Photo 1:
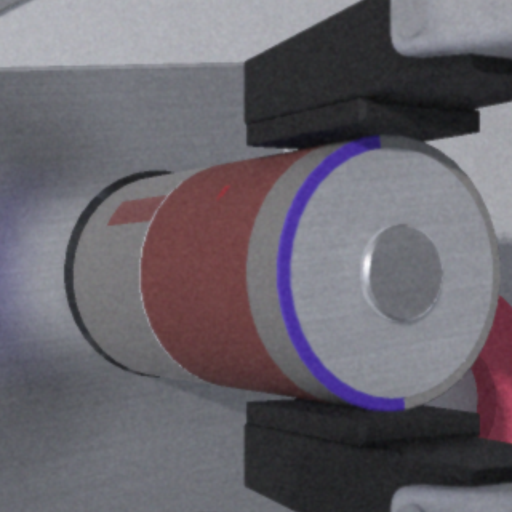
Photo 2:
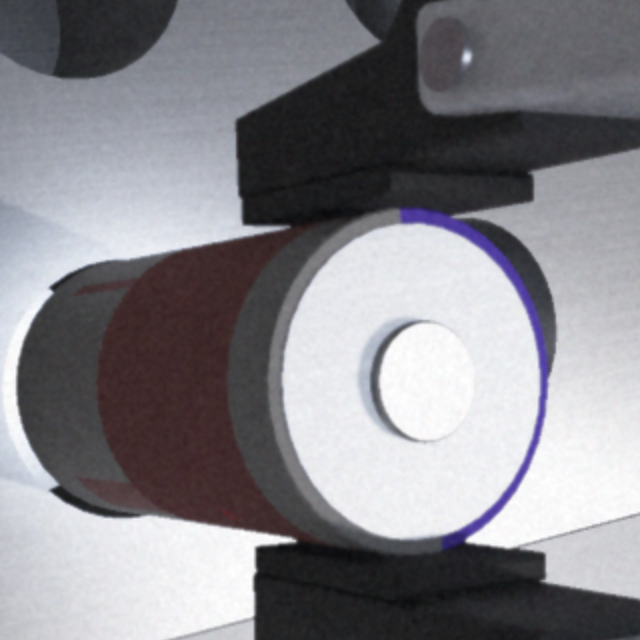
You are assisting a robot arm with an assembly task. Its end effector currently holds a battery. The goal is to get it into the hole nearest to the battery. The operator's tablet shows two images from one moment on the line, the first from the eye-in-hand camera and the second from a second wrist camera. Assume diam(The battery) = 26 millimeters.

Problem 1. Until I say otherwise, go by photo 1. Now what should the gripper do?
It's lined up and straight, so guide it straight in.
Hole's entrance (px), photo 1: (162, 273)
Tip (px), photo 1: (165, 276)
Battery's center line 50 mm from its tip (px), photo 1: (397, 272)
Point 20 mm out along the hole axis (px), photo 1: (235, 272)
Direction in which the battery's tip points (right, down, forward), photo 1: [-0.50, 0.00, 0.86]
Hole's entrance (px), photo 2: (127, 389)
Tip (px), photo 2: (132, 385)
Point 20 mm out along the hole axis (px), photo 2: (218, 388)
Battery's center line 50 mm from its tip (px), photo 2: (418, 381)
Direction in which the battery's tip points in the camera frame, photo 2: [-0.50, 0.00, 0.86]
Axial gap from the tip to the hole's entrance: 1.2 mm
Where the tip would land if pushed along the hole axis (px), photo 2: (127, 385)
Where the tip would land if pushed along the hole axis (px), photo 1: (161, 276)
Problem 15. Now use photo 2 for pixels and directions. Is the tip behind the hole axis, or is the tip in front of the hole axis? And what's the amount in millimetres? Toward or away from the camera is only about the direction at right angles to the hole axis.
0.0 mm
